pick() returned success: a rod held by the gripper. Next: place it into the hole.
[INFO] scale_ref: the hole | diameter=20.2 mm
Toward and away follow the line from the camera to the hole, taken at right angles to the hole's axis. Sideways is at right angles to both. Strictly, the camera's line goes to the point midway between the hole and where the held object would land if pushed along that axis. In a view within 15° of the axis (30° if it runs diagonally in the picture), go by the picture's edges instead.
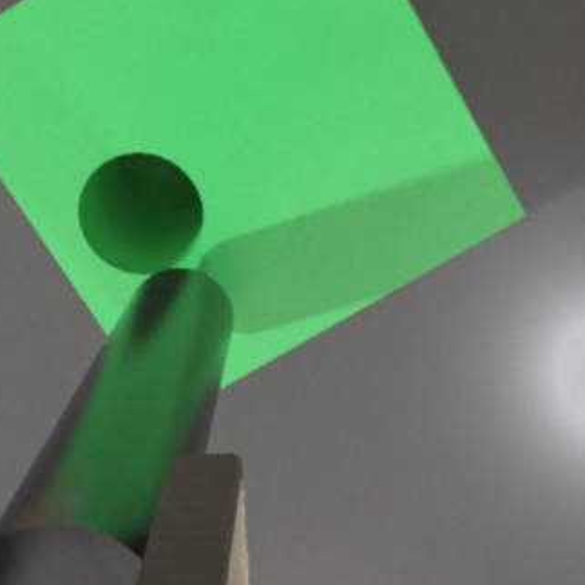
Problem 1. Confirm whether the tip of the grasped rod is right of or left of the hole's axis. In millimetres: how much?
Right, 11.9 mm
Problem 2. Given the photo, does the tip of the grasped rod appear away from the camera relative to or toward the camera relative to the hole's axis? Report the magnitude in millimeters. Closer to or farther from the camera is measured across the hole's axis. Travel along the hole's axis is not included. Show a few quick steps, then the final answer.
Tip at [180, 319], hole at [141, 214]
Gap along the axis ≈ 10.3 mm
Pushed straight in, it lands at [186, 301]
Its miss has a component of 63.8 px away from the camera
Scale that way ≈ 5.93 px/mm
Offset = 63.8 / 5.93 = 10.8 mm
Answer: Away, 10.8 mm
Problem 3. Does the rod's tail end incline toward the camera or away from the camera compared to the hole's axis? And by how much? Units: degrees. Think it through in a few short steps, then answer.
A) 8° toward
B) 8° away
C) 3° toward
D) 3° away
If it were straight, the rod would be seen about 18° from end-on
It's seen about 15° from end-on
Its tail end leans 18 - 15 = 3° toward the camera, so its tip points away from the camera
Answer: C
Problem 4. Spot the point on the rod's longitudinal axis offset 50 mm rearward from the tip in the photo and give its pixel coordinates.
[140, 420]
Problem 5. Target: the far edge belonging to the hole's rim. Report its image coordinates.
[119, 270]
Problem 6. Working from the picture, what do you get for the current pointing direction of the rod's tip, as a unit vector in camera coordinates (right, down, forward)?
[-0.03, -0.25, 0.97]
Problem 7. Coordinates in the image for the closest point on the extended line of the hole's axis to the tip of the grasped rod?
[133, 228]
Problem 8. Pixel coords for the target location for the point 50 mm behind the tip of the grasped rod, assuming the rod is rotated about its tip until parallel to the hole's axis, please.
[144, 441]
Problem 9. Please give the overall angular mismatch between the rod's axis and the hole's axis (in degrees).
3°
